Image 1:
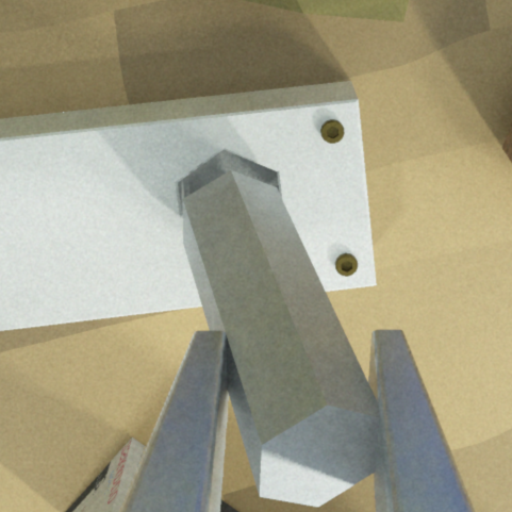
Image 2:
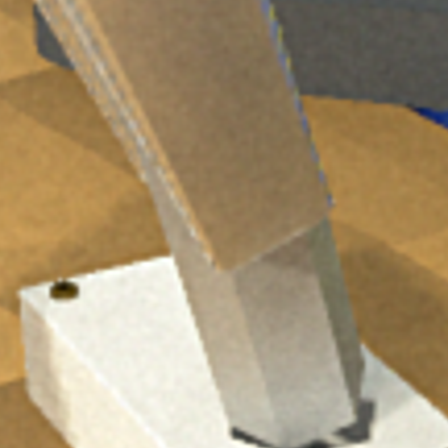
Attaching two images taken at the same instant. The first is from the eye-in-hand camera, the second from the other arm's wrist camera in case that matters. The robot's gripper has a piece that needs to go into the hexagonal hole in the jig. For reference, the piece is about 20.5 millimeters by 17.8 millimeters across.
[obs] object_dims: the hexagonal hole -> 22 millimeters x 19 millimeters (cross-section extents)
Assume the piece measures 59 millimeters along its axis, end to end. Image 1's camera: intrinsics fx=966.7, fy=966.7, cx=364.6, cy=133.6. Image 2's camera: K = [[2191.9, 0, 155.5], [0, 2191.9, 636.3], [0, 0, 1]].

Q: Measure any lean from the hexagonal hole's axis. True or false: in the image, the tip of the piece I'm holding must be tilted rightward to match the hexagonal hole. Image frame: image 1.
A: True
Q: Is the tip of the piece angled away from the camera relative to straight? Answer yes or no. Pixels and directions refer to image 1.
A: no
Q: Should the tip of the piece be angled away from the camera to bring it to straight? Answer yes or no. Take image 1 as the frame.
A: yes
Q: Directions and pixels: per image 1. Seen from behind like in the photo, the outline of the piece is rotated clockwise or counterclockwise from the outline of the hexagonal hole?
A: clockwise
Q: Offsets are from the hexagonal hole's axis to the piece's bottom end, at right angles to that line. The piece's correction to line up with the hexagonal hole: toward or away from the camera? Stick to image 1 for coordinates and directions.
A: Toward
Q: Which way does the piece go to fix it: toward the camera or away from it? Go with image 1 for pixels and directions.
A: Toward the camera, 0.9 mm.
